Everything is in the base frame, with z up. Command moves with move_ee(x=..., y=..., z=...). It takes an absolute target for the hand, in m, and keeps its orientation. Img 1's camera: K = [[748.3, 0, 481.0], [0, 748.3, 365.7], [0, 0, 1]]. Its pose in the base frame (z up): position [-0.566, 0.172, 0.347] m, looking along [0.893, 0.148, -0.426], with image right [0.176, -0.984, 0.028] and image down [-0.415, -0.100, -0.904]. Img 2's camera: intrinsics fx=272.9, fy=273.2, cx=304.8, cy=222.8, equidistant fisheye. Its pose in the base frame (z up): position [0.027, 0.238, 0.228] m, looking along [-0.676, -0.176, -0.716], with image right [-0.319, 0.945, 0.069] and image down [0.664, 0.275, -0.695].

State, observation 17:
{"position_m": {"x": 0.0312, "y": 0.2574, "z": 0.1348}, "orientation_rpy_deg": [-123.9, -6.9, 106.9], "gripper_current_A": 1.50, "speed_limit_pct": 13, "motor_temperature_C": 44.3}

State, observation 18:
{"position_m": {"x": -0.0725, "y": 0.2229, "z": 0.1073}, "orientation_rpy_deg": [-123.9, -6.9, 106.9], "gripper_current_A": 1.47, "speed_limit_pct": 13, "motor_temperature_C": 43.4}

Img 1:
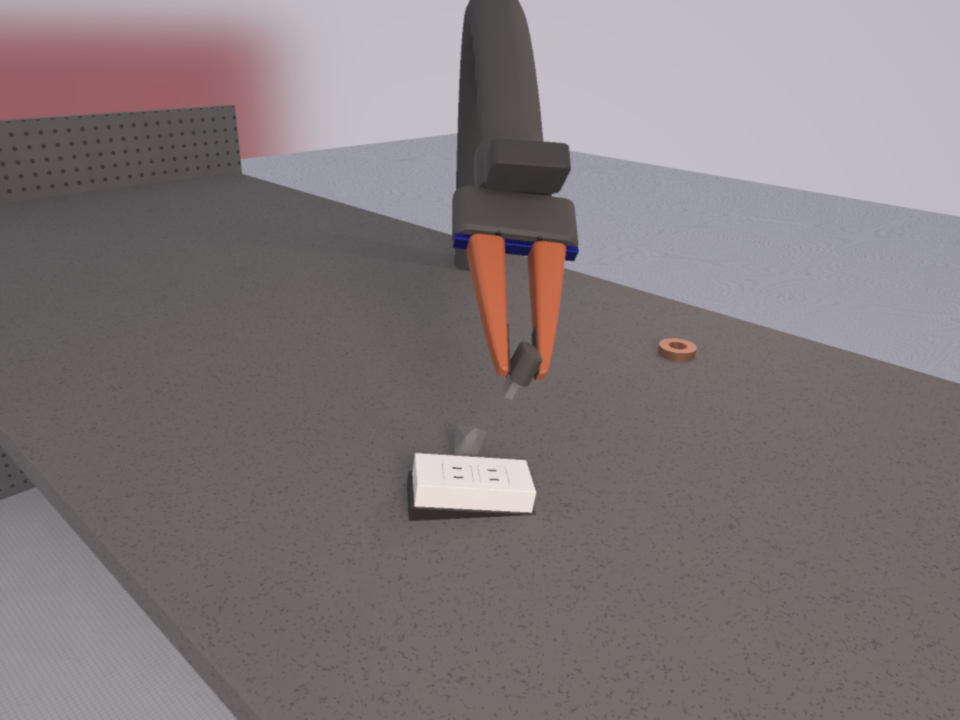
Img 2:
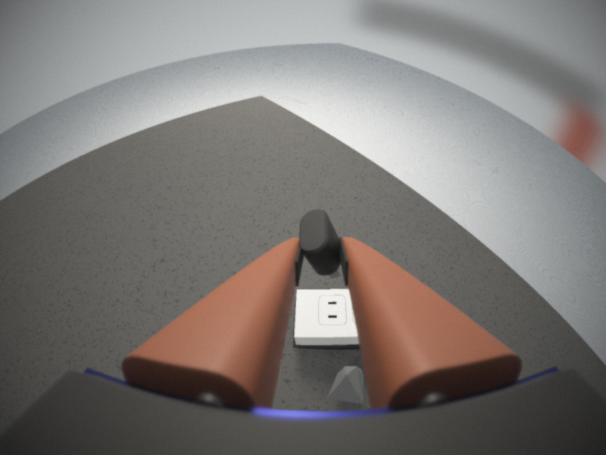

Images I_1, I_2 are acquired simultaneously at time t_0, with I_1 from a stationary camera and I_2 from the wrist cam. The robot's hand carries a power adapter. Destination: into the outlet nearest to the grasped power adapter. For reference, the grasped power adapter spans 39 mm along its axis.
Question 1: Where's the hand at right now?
{"x": -0.0725, "y": 0.2229, "z": 0.1073}
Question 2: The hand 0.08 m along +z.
move_ee(x=-0.0725, y=0.2229, z=0.1873)
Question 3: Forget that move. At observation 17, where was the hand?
{"x": 0.0312, "y": 0.2574, "z": 0.1348}
